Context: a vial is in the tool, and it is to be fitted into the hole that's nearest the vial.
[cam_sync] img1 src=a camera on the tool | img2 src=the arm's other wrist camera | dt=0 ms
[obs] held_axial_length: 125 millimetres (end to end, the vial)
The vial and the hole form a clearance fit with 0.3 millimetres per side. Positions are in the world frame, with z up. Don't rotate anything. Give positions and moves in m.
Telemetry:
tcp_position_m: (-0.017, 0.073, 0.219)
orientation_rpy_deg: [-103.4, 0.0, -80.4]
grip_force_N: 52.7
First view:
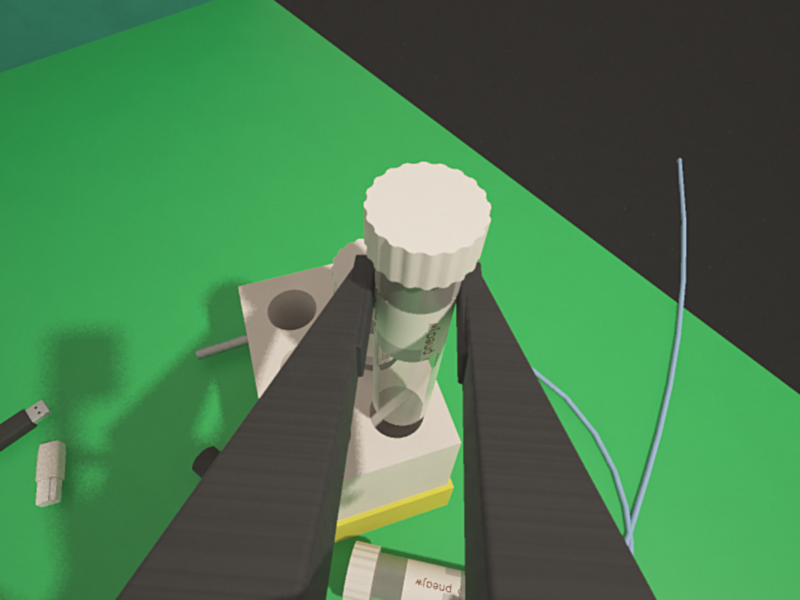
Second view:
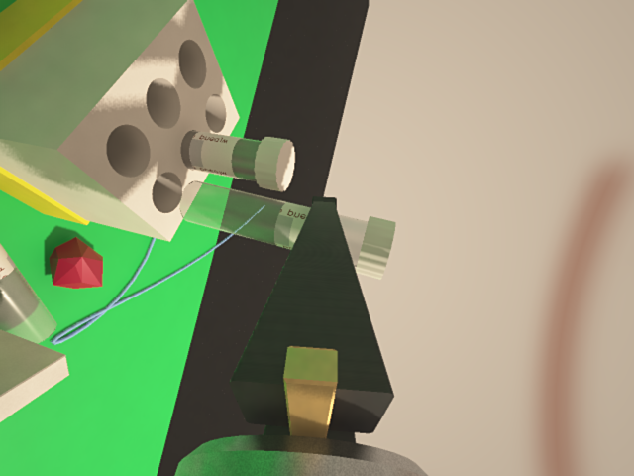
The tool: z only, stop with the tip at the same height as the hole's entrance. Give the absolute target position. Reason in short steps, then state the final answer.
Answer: Now at (-0.017, 0.073, 0.219)
Move by (0.000, 0.000, -0.018)
x: -0.017 + 0.000 = -0.017
y: 0.073 + 0.000 = 0.073
z: 0.219 - 0.018 = 0.201
So: (-0.017, 0.073, 0.201)

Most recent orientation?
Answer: [-103.4, 0.0, -80.4]

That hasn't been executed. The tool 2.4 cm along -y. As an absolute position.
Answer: (-0.017, 0.049, 0.219)
